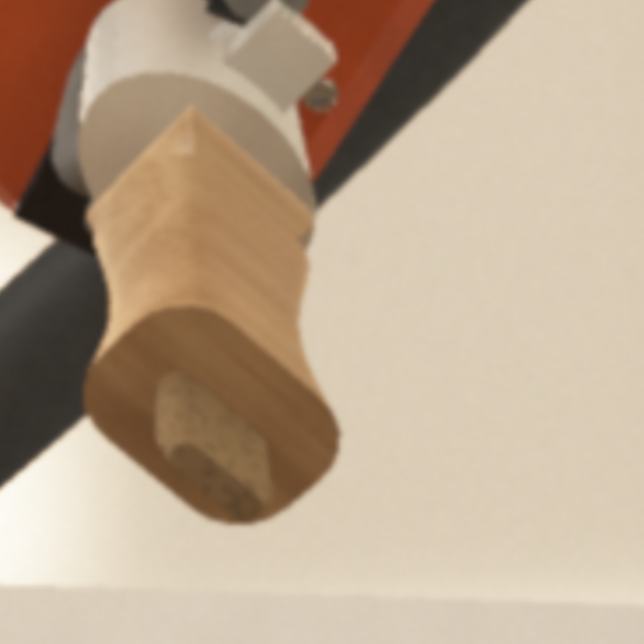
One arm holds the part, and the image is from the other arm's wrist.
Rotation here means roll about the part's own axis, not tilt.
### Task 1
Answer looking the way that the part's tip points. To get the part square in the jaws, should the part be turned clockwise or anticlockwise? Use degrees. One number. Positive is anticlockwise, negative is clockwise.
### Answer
-17
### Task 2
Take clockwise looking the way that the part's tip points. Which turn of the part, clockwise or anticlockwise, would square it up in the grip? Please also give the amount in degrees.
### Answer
Clockwise, 17°
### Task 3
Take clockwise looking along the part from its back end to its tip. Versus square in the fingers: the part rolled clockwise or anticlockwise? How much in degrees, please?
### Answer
Anticlockwise, 17°
